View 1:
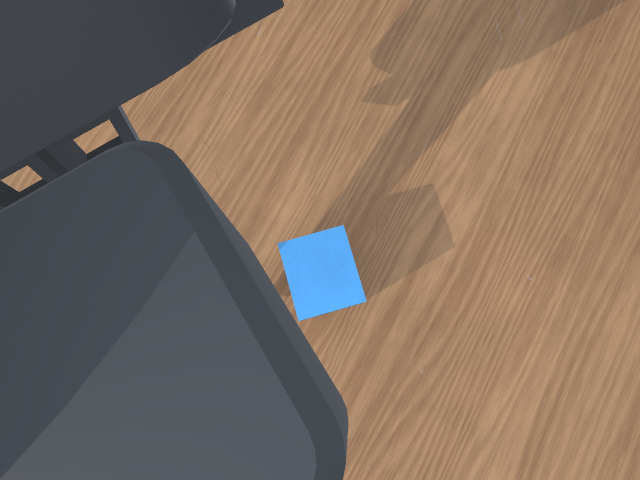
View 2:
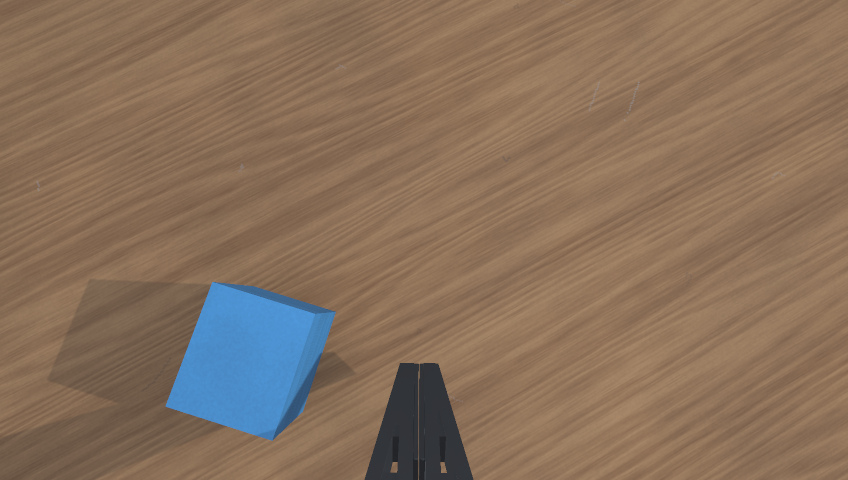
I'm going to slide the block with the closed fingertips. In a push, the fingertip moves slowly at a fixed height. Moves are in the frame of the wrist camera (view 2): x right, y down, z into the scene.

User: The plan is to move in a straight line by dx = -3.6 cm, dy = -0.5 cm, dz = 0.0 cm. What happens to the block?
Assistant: It slides along with almost no turn.
